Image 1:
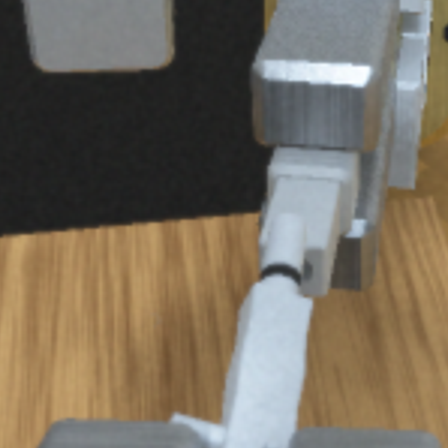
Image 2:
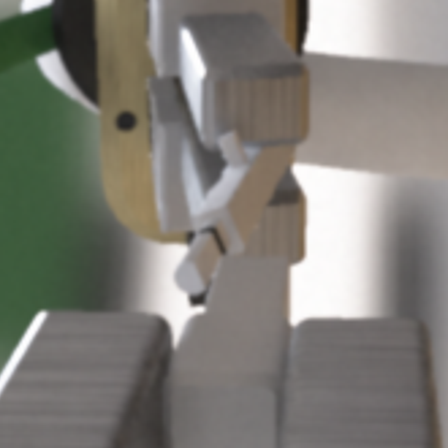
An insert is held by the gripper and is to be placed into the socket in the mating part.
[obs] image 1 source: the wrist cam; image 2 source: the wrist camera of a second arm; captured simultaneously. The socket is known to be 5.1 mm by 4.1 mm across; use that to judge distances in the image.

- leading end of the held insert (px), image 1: (288, 226)
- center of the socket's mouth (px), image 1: (292, 270)
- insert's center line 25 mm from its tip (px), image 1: (259, 411)
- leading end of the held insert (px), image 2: (190, 278)
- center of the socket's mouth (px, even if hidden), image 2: (256, 286)
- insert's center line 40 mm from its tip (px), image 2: (263, 159)
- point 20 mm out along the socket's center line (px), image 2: (273, 207)
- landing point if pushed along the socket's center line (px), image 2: (188, 284)
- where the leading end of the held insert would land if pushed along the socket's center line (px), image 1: (290, 219)
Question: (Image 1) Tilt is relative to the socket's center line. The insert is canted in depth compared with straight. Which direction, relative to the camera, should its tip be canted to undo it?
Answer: Away from the camera
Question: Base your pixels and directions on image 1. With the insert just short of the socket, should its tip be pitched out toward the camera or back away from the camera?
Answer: Back away from the camera
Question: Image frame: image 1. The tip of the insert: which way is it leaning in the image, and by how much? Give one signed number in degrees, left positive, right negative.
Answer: 4°
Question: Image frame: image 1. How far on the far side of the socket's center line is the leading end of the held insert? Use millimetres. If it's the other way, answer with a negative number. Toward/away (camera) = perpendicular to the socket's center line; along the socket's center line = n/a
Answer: -7.8
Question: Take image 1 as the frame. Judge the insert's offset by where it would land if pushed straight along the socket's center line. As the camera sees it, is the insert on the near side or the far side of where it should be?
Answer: the near side
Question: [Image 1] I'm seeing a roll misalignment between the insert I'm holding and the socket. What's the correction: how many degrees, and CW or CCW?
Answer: 23° CCW
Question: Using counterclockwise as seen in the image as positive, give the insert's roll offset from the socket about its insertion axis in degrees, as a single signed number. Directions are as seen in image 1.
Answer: -23
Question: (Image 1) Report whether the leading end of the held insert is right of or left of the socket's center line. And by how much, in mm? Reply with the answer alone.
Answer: left, 1.8 mm
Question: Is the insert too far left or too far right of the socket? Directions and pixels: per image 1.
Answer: left
